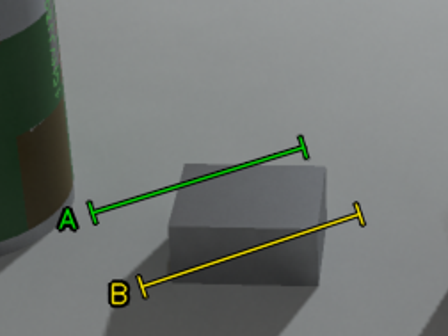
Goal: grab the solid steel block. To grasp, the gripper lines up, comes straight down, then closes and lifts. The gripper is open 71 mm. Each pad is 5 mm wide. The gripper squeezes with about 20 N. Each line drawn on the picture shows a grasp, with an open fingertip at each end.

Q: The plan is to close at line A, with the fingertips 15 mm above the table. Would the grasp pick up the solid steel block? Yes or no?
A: No
